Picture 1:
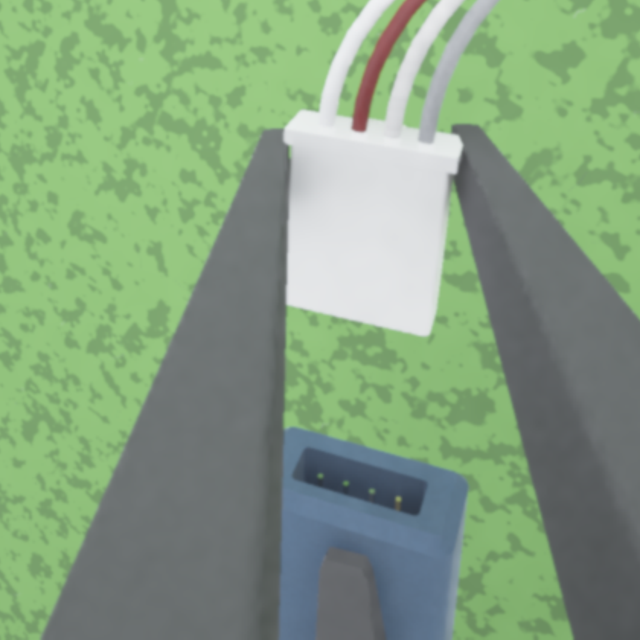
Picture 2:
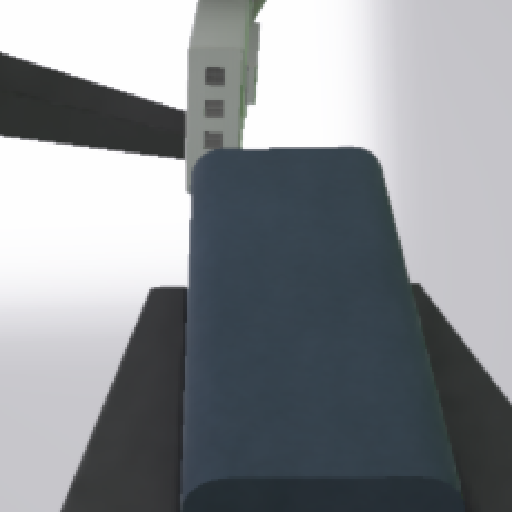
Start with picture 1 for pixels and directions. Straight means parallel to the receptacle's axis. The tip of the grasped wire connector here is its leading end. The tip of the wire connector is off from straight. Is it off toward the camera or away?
toward

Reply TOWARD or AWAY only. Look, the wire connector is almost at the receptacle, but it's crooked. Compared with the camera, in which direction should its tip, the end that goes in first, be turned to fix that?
AWAY

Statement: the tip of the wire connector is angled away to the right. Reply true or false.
false

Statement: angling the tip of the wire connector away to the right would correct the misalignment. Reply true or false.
true

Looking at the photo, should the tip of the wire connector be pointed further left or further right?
It should be pointed further right.

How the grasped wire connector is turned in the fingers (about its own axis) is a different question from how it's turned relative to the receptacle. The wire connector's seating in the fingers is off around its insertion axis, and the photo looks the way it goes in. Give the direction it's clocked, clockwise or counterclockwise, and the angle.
clockwise, 16.5°

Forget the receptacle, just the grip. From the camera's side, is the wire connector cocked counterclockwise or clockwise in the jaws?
clockwise

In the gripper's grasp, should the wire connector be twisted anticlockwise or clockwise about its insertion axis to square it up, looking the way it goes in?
Anticlockwise

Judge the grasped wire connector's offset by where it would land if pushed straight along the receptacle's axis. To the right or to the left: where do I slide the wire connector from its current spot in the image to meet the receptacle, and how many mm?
To the right, 1.2 mm

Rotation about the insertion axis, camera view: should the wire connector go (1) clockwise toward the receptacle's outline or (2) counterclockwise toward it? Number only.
1

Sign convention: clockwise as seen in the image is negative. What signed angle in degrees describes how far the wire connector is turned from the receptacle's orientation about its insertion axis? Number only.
2.6

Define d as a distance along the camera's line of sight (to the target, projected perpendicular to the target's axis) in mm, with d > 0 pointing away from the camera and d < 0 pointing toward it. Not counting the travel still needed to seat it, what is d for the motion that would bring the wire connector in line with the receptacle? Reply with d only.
5.9

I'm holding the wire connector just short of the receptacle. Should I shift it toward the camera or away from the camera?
I should shift it away from the camera.

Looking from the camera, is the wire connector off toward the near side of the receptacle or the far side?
Near side
